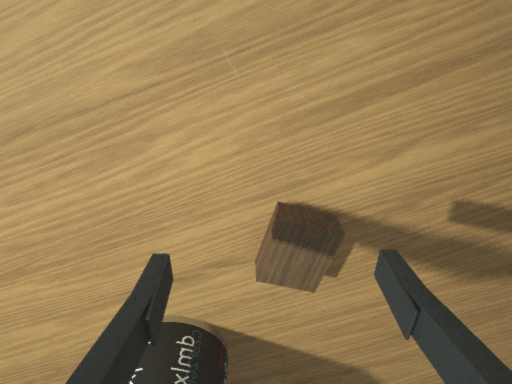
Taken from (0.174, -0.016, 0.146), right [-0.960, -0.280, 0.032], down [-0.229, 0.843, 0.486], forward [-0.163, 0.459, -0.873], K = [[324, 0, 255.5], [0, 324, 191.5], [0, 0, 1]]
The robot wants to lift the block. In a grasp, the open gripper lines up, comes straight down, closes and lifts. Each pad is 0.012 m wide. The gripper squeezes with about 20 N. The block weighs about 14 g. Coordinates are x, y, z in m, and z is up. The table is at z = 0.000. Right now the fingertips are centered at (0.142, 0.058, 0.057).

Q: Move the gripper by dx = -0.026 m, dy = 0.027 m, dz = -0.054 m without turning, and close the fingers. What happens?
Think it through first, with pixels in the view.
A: Open fingertips: (230, 244) and (362, 241)
Their height above the table: 0.003 m
Way in: clear.
The fingers overlap it by 0.015 m from their tips.
Width at the pads: 0.038 m
Once gripped, the pads press on it about 15° from head-on.
Weight: about 14 g
Center of mass: (296, 248), 0.001 m horizontally from the middle of where it's gripped
The pads can hold that.
Answer: It's held firmly, and lifts cleanly.

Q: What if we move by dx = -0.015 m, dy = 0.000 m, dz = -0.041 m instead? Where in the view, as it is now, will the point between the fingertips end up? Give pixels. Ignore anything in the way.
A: (297, 212)

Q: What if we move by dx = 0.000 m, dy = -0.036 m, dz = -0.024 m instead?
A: (299, 148)

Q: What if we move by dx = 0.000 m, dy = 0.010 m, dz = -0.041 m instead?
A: (261, 222)

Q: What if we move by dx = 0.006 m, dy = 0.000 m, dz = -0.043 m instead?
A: (255, 200)

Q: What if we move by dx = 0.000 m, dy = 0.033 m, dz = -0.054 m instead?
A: (248, 242)

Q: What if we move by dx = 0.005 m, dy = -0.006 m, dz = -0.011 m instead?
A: (263, 230)
